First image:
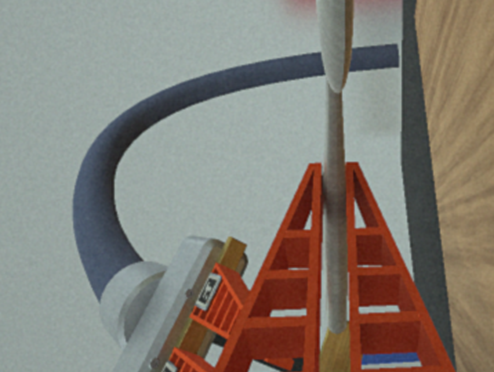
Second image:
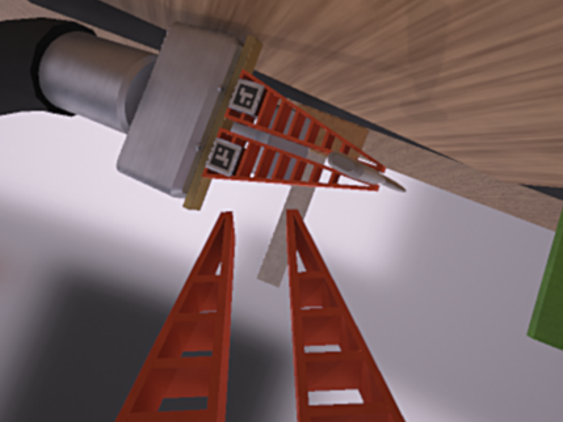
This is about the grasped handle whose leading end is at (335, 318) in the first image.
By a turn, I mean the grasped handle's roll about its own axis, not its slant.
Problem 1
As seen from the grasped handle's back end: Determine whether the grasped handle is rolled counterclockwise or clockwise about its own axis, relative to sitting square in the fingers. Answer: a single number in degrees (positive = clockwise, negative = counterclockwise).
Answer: -8
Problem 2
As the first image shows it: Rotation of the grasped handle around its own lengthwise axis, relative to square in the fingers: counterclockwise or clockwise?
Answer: counterclockwise
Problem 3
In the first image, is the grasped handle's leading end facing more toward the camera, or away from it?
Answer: away
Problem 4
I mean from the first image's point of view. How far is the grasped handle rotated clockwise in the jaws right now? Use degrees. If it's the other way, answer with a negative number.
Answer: -8
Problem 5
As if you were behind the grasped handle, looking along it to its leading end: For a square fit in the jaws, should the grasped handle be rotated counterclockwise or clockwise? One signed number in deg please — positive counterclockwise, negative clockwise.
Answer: -8
